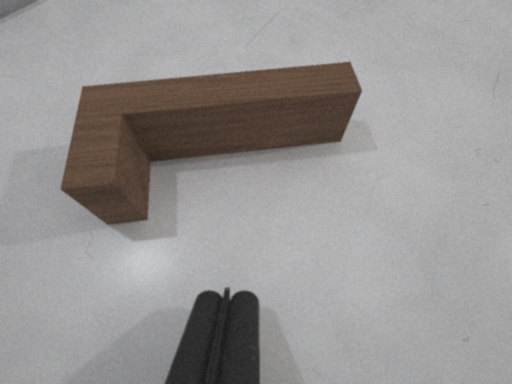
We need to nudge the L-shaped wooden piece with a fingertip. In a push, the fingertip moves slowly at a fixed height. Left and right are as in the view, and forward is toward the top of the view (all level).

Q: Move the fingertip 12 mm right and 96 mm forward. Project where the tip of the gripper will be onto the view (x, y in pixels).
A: (261, 97)

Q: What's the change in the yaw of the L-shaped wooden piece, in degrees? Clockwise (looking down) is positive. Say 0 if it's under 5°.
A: -30
